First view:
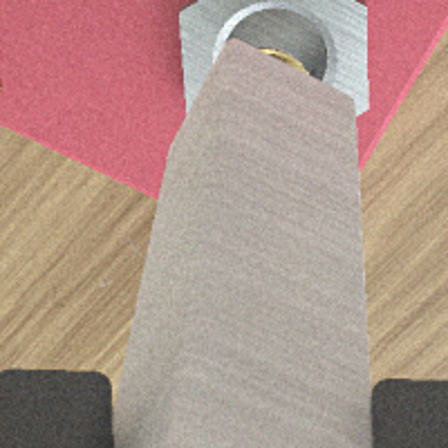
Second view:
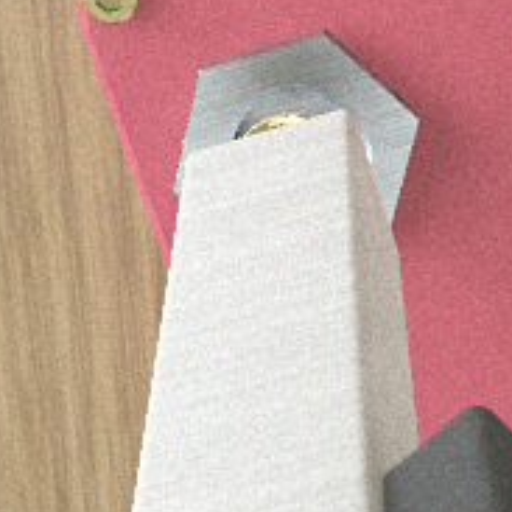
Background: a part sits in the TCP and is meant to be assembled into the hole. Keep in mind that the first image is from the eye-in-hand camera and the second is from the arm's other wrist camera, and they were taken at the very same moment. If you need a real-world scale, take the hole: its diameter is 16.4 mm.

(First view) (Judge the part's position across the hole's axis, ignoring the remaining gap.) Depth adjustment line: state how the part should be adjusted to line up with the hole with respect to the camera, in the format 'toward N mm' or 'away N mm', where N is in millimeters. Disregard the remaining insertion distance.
toward 2 mm
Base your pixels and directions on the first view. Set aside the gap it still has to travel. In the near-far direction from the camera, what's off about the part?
It's too far from the camera.
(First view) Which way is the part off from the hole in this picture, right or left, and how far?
Left, 1 mm
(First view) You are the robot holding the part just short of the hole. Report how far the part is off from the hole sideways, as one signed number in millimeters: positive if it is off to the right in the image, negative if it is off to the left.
-1 mm
